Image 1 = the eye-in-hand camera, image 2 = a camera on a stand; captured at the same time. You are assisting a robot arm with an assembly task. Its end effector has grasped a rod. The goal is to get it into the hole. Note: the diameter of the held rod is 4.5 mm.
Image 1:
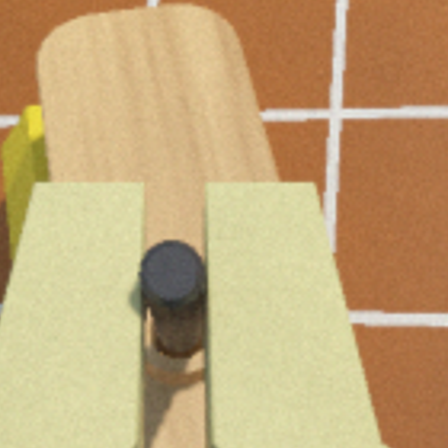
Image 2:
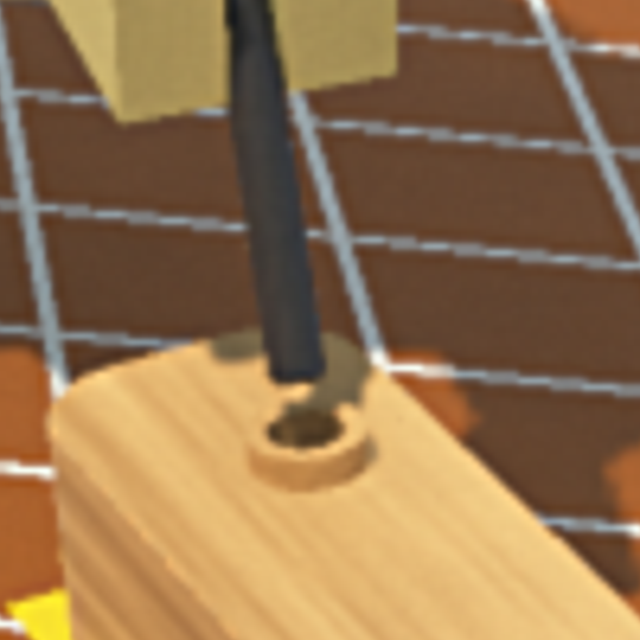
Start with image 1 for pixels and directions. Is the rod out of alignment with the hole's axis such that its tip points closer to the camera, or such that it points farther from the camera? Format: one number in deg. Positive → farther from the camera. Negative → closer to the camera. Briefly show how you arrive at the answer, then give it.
If it were straight, the rod would be seen about 27° from end-on
It's seen about 5° from end-on
Its tail end leans 27 - 5 = 22° closer to the camera, so its tip points farther from the camera
=> +22

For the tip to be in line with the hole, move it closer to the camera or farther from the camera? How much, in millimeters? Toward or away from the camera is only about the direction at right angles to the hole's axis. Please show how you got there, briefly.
Image 1: tip at (179, 328), hole at (179, 330)
Image 2: tip at (298, 382), hole at (306, 428)
Let g be the gap along the axis, d the offset away from image 1's camera, and s the offset to the right in image 1
s ≈ 0.0 mm
In image 1 it looks 0.2 mm out along the axis: 0.46 g + 0.89 d = 0.2
In image 2 it looks 3.6 mm out along the axis: 0.87 g - 0.49 d - 0.1 s = 3.6
Solving: g = 3.3 mm, d = -1.5 mm
=> 1.5 mm farther
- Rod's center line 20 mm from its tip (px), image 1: (176, 307)
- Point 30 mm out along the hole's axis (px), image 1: (180, 162)
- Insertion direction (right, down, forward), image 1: [0.00, 0.70, 0.72]
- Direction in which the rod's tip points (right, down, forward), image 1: [0.02, 0.37, 0.93]
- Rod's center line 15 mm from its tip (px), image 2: (269, 189)
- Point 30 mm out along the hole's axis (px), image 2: (277, 78)
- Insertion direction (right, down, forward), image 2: [0.15, 0.88, 0.45]
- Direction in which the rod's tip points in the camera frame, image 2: [0.16, 0.98, 0.08]
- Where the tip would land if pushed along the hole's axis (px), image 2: (301, 419)
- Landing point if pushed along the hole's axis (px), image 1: (179, 343)
